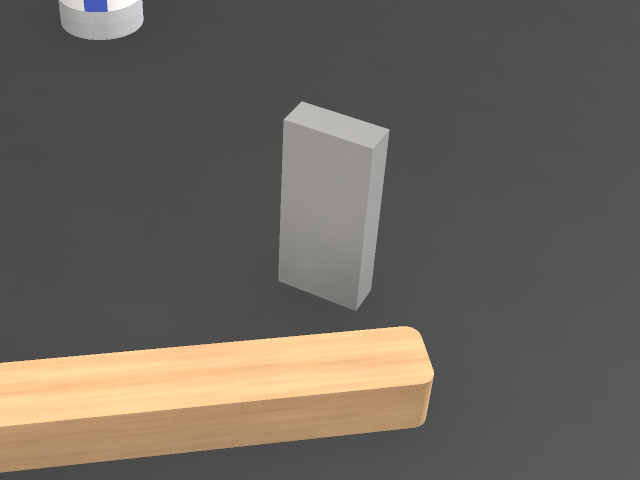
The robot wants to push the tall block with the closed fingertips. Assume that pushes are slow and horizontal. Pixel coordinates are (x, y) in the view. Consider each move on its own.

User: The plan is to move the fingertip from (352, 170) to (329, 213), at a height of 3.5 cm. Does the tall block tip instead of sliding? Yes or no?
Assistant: Yes

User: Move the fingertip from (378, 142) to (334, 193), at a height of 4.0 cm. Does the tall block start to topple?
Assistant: Yes.

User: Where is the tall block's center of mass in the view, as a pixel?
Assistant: (330, 210)
